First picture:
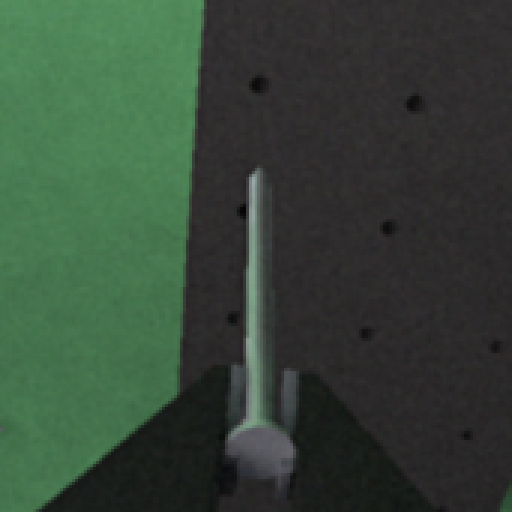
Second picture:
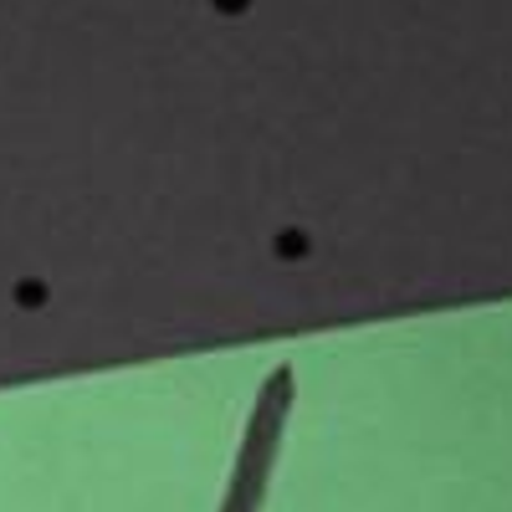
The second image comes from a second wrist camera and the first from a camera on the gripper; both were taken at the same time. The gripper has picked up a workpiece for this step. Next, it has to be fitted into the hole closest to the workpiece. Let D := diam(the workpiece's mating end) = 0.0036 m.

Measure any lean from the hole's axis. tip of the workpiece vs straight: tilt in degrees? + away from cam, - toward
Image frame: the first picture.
+8°

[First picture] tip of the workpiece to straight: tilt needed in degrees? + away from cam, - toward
-8°

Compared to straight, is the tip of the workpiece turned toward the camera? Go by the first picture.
No

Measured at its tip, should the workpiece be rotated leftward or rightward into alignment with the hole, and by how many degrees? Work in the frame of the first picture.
Rightward, 3°

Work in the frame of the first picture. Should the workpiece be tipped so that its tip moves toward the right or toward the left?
Its tip should move toward the right.

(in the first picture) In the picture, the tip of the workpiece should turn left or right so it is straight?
right

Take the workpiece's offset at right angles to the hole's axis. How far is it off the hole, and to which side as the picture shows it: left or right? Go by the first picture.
1.9 mm to the right
